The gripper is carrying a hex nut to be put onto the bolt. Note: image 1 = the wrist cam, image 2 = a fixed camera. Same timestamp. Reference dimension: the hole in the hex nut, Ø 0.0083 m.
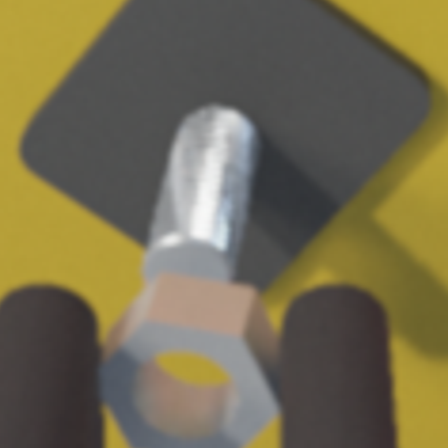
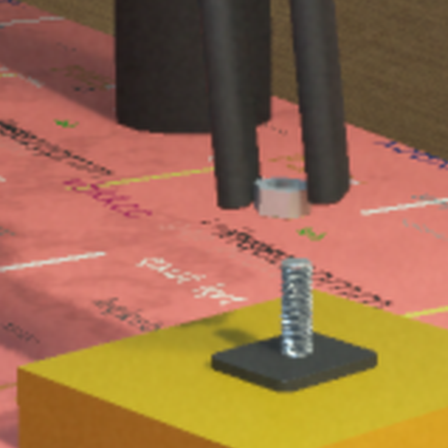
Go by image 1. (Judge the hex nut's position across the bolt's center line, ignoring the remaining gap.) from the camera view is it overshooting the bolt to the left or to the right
to the right
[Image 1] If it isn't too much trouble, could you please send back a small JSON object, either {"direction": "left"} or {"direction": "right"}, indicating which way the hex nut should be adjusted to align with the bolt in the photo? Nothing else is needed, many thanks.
{"direction": "left"}
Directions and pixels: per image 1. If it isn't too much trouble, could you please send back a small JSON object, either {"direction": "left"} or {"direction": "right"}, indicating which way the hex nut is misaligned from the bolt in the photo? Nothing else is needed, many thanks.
{"direction": "right"}
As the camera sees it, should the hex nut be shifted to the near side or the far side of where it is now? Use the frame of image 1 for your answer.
the far side
